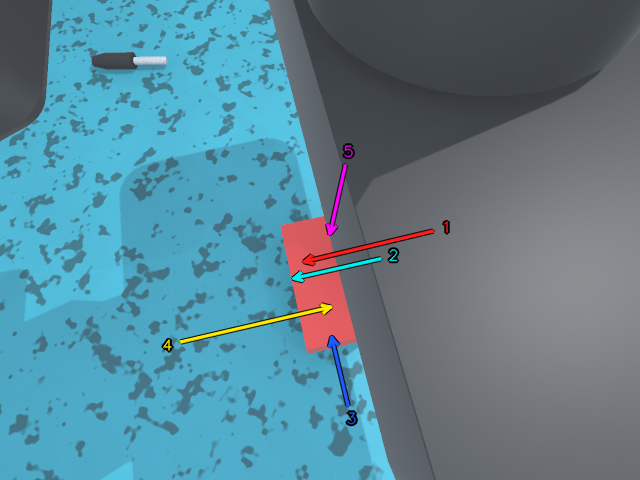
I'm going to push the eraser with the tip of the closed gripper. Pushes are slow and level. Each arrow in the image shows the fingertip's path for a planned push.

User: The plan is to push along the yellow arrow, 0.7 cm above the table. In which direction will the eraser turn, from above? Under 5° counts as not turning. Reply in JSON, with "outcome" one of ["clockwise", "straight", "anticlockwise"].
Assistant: {"outcome": "anticlockwise"}
